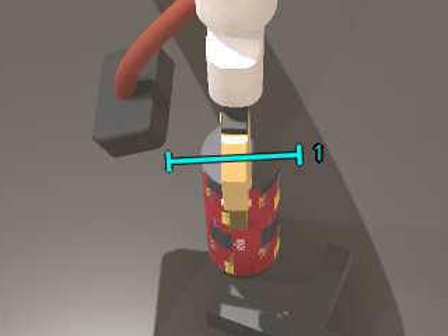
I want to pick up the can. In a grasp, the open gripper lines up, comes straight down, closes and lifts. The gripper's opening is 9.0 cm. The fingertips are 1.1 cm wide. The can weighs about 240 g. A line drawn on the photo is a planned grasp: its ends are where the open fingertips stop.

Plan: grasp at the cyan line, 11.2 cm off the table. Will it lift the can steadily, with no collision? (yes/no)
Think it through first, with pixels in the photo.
Open fingertips: [168, 161] and [299, 154]
Way in: clear.
The fingers overlap it by 2.2 cm from their tips.
Width at the pads: 5.2 cm
Once gripped, the pads press on it about 10° from head-on.
Weight: about 240 g
Center of mass: [242, 203], 1.1 cm horizontally from the middle of where it's gripped
The pads can hold that.
Answer: yes
